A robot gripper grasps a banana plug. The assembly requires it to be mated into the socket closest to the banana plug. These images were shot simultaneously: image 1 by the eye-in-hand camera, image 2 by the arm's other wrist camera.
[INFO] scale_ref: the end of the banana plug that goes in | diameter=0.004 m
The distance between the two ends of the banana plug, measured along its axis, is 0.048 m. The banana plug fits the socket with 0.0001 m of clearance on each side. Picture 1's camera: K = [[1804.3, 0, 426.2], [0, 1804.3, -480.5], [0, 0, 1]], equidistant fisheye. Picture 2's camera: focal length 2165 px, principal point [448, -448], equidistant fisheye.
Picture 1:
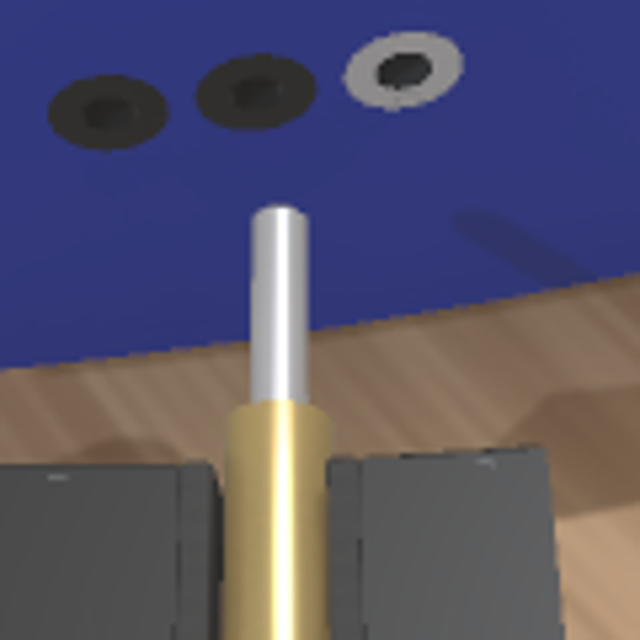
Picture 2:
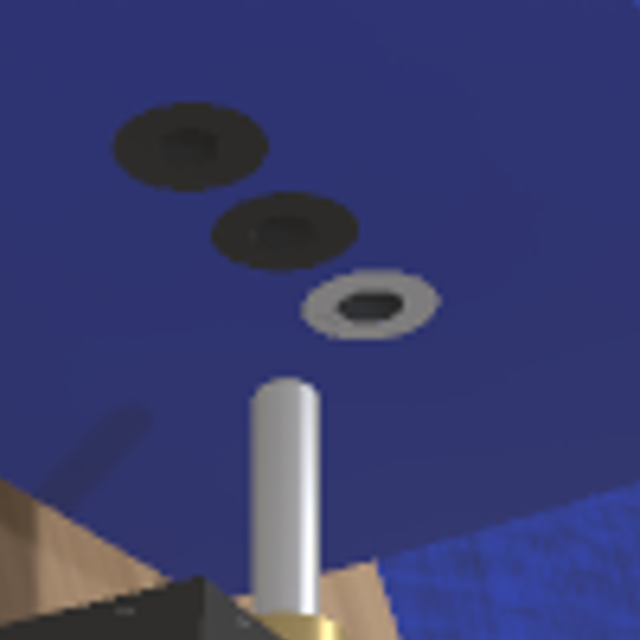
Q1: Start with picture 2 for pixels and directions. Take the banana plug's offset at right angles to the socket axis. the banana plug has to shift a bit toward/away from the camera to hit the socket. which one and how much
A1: toward, 1 mm
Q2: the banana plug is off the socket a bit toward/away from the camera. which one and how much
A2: away, 1 mm
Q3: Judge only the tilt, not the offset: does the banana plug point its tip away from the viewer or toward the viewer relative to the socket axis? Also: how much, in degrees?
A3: away, 6°
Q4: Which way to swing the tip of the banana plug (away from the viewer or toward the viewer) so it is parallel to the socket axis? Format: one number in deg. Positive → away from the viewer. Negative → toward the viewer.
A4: -6
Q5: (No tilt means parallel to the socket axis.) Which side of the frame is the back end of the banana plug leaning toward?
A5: Left
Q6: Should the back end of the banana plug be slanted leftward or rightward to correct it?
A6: It should be slanted rightward.
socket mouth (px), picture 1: [256, 93]
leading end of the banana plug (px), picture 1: [280, 215]
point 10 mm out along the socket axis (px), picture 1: [270, 194]
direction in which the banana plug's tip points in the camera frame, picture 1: [-0.05, -0.55, 0.83]
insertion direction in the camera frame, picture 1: [-0.17, -0.54, 0.82]
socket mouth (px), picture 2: [285, 232]
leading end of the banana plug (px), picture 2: [286, 390]
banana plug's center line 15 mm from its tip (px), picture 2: [286, 597]
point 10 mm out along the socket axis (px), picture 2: [294, 365]
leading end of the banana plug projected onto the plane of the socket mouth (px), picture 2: [276, 239]
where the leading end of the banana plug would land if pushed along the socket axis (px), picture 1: [263, 100]
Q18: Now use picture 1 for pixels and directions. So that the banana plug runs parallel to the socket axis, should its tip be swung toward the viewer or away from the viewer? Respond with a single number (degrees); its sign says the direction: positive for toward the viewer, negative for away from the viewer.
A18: 0
